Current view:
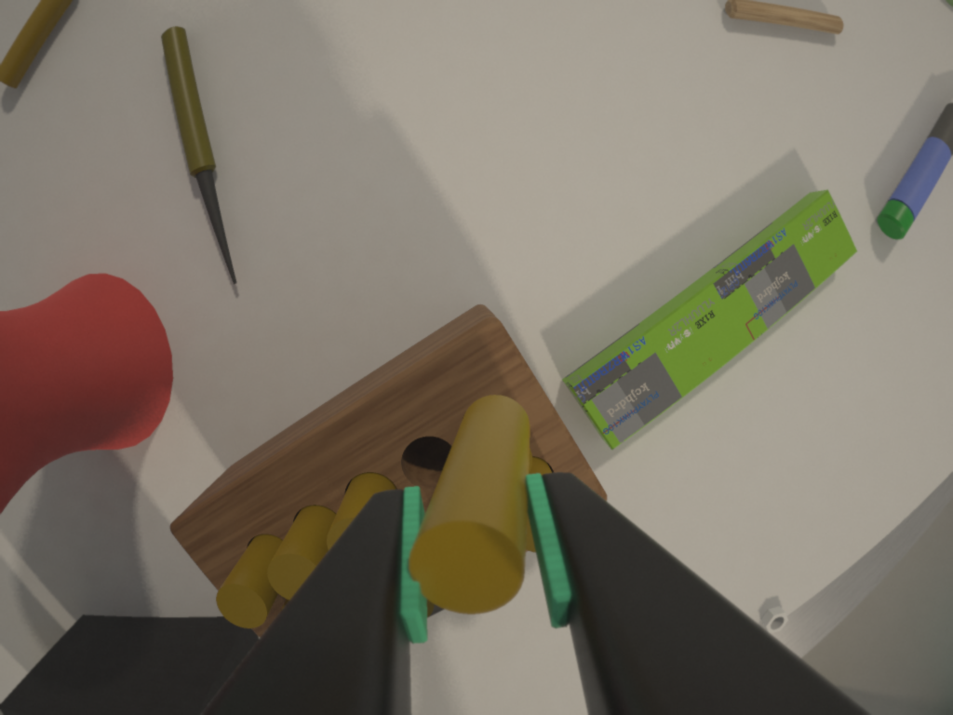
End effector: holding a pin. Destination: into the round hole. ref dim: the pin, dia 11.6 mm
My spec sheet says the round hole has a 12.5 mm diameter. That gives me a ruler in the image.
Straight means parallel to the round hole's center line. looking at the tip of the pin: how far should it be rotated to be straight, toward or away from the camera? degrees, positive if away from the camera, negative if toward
+3°
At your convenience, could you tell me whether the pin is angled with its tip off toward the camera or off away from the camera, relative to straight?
Toward
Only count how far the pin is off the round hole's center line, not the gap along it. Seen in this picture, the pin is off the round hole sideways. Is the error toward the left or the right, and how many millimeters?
Toward the right, 12.9 mm
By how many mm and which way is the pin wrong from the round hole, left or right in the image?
12.9 mm right
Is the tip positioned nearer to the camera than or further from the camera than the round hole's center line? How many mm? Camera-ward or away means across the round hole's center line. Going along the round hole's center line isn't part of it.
nearer, 14.5 mm
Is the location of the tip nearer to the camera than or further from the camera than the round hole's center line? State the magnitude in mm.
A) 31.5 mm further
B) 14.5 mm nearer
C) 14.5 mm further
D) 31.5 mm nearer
B
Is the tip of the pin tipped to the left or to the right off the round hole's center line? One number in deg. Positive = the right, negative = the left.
+9
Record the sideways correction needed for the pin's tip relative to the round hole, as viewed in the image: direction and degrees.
Left, 9°
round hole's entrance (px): [429, 463]
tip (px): [495, 427]
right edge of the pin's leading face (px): [529, 427]
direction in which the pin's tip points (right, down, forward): [0.10, -0.22, 0.97]
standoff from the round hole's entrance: 23.2 mm
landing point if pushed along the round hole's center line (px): [486, 395]
